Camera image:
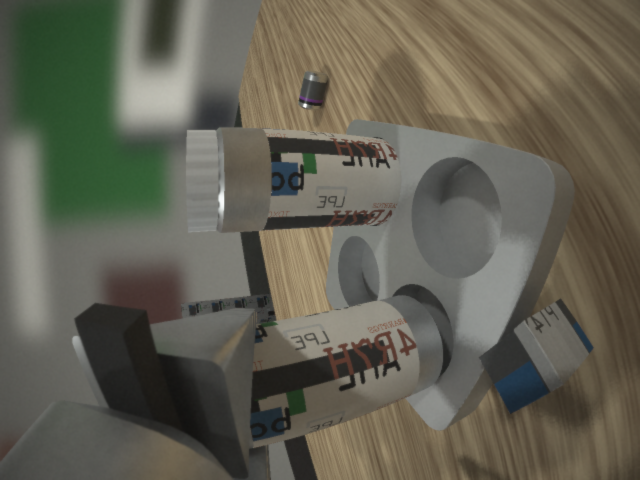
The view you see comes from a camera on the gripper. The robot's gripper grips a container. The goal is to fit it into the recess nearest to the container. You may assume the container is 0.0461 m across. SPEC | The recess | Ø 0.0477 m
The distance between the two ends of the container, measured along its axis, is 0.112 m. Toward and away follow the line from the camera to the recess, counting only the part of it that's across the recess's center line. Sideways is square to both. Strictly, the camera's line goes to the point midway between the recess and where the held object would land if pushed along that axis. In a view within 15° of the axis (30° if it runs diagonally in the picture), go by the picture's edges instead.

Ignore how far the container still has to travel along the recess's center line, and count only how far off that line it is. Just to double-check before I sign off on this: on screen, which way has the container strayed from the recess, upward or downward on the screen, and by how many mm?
Downward, 3.3 mm
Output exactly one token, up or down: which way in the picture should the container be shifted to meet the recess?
up
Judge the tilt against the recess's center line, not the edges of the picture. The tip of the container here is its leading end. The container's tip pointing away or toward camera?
toward
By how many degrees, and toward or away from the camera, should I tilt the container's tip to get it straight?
2 degrees, away from the camera.
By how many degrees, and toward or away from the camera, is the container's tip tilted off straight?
2 degrees, toward the camera.
